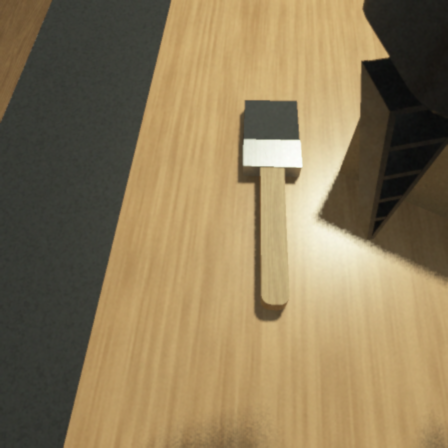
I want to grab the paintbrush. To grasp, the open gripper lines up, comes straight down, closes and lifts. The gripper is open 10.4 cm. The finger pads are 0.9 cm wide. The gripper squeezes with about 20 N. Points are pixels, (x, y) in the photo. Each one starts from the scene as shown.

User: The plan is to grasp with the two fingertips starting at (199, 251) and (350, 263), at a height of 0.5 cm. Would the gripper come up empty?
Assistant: No.

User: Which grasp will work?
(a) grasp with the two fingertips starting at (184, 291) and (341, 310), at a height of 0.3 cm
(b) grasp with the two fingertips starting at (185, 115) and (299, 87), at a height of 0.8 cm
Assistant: (a)

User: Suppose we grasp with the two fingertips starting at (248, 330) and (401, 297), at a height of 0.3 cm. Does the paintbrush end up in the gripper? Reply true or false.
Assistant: false
